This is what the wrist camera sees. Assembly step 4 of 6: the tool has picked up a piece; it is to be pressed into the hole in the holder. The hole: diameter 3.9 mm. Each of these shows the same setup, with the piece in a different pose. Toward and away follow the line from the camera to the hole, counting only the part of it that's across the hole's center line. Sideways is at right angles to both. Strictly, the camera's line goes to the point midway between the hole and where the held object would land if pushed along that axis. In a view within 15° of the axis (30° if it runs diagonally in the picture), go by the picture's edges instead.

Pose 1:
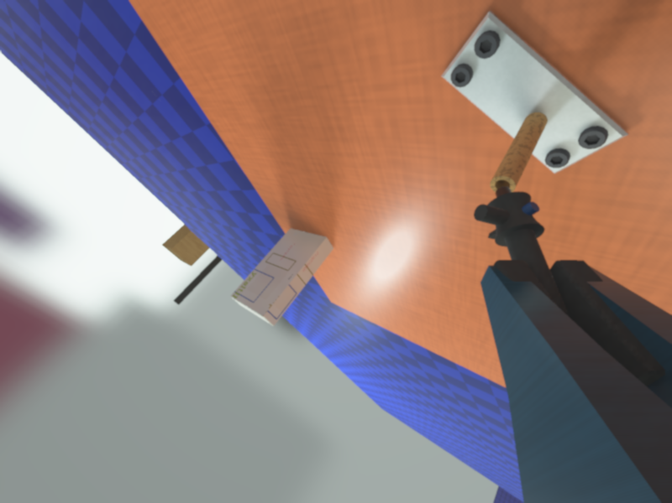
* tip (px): (502, 190)
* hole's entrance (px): (502, 185)
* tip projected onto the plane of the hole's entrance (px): (507, 179)
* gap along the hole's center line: 4.8 mm

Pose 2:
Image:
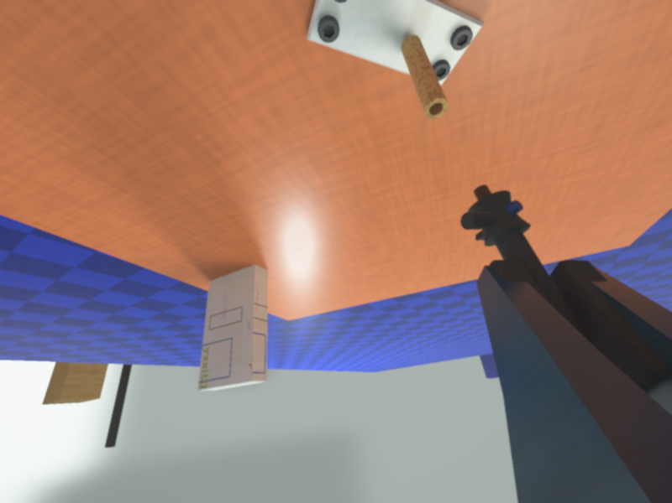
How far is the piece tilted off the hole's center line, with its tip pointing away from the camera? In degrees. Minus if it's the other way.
-6.7
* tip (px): (480, 188)
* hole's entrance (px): (436, 109)
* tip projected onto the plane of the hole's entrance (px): (452, 123)
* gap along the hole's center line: 25.2 mm

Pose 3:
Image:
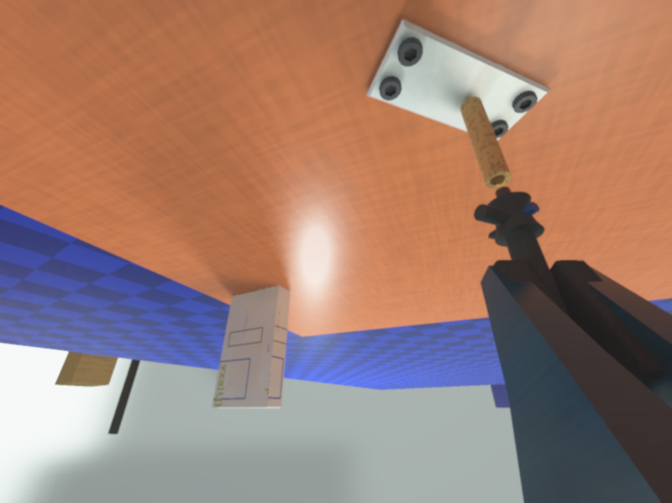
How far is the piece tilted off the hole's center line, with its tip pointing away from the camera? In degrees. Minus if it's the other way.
0.0
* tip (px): (502, 190)
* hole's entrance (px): (497, 180)
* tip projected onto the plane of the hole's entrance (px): (498, 179)
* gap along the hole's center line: 3.8 mm

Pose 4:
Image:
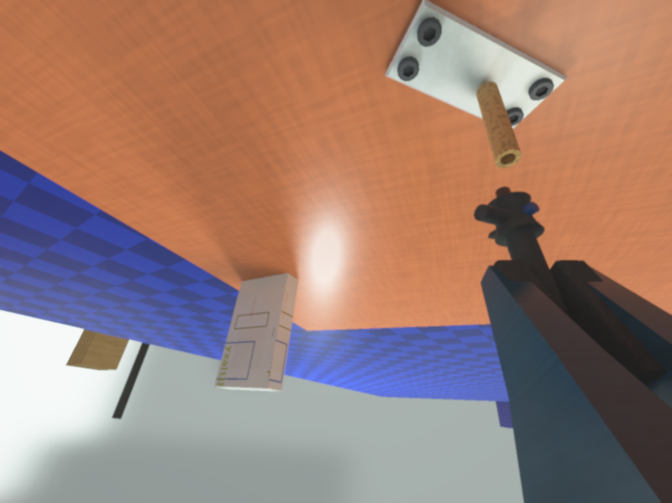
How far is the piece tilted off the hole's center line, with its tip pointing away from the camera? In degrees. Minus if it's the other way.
-3.4
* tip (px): (502, 190)
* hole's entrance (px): (508, 159)
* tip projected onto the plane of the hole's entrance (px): (494, 163)
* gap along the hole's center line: 10.2 mm

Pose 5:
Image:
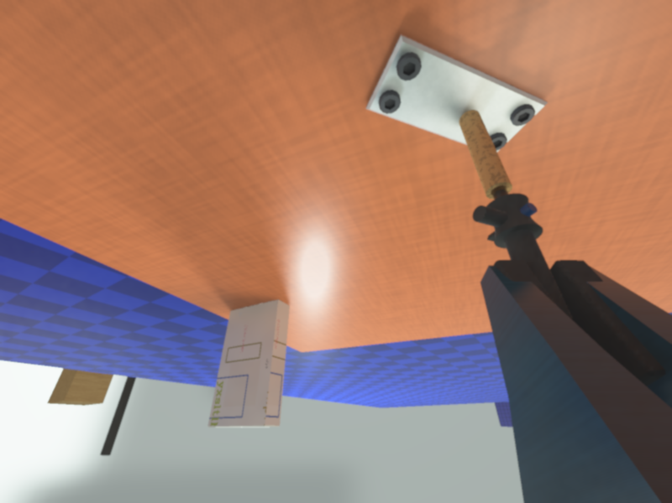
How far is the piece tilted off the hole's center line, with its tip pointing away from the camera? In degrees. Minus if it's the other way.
0.0
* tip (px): (499, 193)
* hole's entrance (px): (498, 190)
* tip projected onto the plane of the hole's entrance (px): (498, 190)
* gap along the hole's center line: 1.0 mm

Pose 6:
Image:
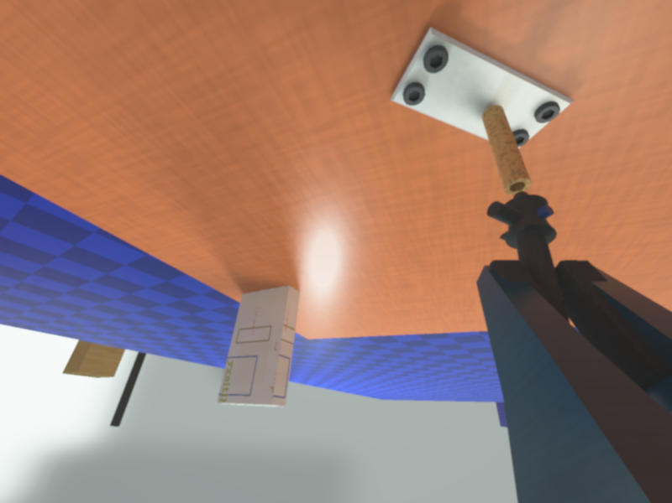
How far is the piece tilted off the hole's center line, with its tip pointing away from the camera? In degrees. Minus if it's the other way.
+6.3
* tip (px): (520, 195)
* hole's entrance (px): (517, 186)
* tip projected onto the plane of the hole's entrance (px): (517, 186)
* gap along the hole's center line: 3.1 mm

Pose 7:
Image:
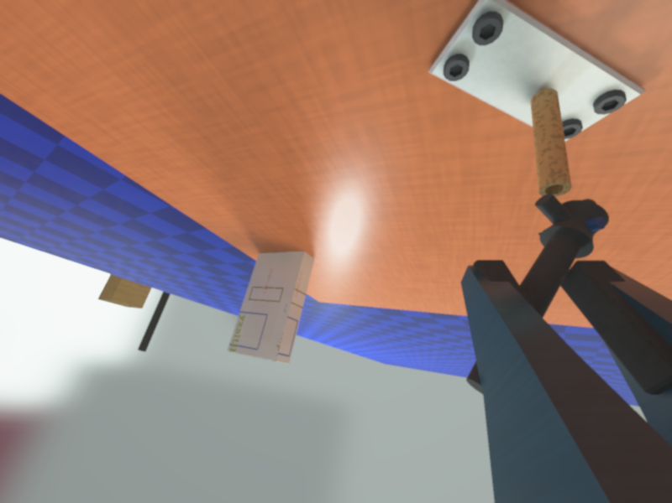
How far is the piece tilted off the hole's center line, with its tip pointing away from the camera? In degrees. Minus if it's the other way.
+20.1
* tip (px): (588, 203)
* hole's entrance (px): (554, 189)
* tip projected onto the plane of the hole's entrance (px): (587, 200)
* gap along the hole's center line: 1.0 mm

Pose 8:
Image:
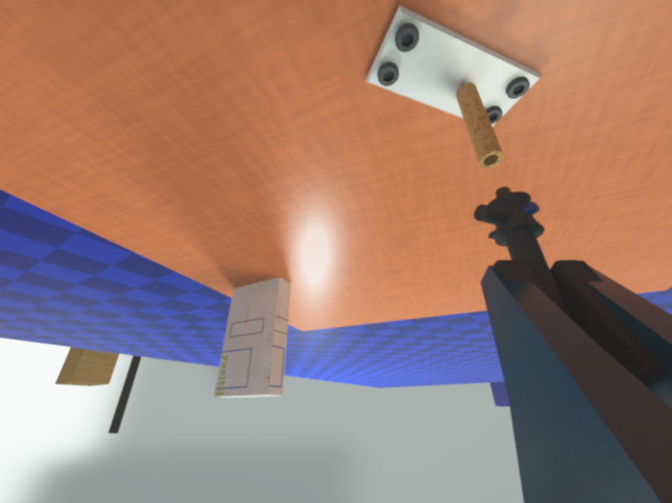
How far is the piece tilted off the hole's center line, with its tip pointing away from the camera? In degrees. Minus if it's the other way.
0.0
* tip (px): (502, 190)
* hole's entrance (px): (491, 160)
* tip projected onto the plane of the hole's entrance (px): (491, 160)
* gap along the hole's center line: 11.3 mm
